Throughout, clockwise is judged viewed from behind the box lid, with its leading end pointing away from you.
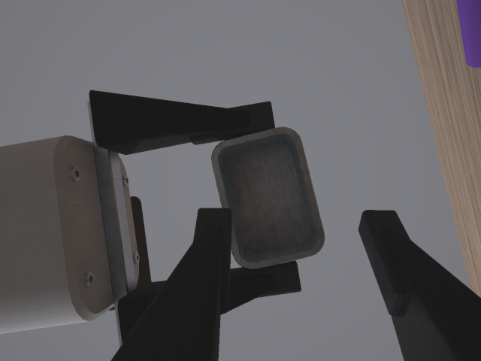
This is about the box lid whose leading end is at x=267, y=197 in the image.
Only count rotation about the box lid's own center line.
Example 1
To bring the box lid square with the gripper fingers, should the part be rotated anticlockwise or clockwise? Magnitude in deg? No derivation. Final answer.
4° anticlockwise
